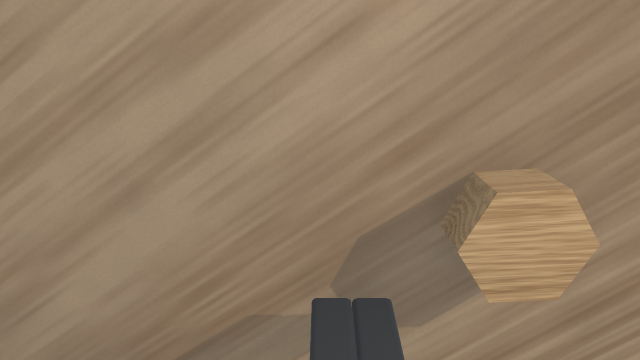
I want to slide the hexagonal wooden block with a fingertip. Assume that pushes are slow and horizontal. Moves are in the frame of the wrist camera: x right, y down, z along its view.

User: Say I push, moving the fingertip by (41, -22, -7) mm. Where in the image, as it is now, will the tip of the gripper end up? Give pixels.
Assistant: (479, 252)

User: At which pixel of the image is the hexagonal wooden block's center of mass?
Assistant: (514, 233)

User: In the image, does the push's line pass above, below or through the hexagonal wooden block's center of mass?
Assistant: Through it

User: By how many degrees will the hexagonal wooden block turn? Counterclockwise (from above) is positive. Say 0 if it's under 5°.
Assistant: 0
